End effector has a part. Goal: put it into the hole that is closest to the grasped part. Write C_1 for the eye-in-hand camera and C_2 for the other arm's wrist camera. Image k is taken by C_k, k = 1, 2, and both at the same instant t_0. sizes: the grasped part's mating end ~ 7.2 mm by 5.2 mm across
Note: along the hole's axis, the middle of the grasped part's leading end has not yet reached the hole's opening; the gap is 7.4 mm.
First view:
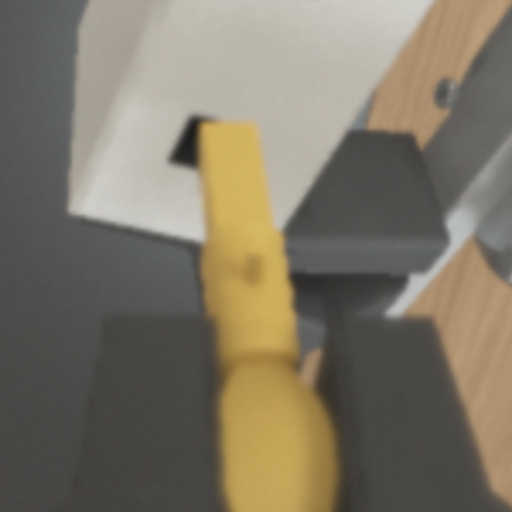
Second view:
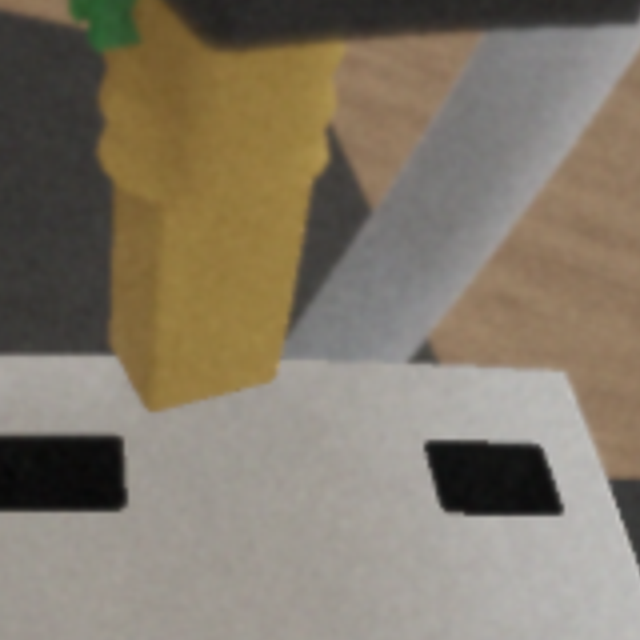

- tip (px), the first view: (226, 147)
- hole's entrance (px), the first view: (203, 144)
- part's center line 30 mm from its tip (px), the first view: (263, 427)
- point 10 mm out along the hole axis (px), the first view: (207, 215)
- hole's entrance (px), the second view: (54, 471)
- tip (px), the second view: (193, 363)
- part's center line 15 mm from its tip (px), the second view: (217, 114)
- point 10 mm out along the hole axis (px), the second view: (56, 331)
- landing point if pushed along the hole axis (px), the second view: (180, 463)
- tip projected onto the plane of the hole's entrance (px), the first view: (222, 96)
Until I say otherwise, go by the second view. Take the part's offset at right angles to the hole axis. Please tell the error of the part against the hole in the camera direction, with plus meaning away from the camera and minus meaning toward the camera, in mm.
+1.3 mm
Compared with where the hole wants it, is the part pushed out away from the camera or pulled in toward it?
Pushed out
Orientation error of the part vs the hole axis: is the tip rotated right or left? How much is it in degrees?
right, 1°
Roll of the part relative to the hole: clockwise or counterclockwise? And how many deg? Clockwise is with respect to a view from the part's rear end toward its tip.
counterclockwise, 19°
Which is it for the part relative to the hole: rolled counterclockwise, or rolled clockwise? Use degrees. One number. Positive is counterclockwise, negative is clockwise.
19
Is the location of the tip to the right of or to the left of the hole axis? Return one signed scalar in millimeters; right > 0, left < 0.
6.8
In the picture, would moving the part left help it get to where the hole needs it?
Yes
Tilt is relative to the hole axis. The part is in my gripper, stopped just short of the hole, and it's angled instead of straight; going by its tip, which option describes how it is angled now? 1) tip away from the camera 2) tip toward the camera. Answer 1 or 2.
1
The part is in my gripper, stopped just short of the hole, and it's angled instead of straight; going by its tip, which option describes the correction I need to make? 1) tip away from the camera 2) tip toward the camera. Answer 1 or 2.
2
